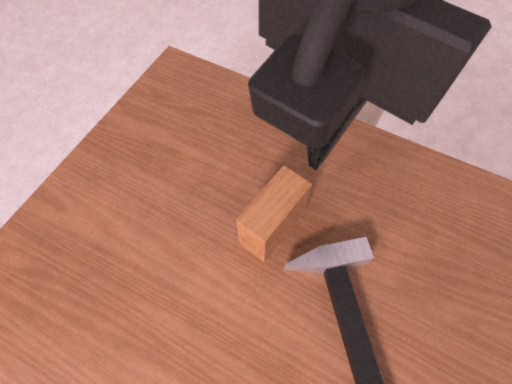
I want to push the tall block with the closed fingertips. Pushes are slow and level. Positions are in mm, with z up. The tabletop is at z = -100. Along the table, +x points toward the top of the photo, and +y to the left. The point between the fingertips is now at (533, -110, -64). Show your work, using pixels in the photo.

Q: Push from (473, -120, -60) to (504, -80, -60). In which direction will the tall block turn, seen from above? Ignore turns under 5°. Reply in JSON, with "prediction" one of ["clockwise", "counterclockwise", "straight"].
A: Center of mass: (273, 215)
Path: (333, 217) to (288, 187)
Looking along the push, its line passes 30 mm right of the center of mass.
Pushing on the right turns it counterclockwise.
Answer: {"prediction": "counterclockwise"}
